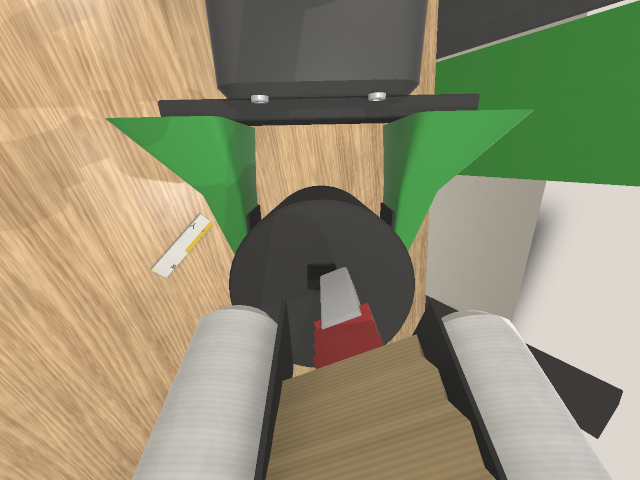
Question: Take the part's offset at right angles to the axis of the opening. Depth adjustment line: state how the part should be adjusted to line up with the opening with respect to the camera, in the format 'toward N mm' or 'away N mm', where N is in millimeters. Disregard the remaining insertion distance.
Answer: toward 1 mm
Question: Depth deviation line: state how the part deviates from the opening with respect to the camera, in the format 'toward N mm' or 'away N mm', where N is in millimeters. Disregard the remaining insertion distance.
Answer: away 1 mm
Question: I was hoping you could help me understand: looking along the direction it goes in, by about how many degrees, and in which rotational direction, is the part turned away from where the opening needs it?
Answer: 21° counterclockwise
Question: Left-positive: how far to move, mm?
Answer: 4 mm
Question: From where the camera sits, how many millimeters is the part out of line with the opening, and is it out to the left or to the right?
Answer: 4 mm, to the right
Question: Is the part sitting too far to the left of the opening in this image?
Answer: No
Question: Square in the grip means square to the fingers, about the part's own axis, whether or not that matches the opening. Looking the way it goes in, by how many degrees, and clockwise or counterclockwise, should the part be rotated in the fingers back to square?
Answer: It should be rotated 24° clockwise back to square.
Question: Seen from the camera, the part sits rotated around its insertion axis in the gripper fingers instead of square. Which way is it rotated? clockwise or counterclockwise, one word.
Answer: counterclockwise
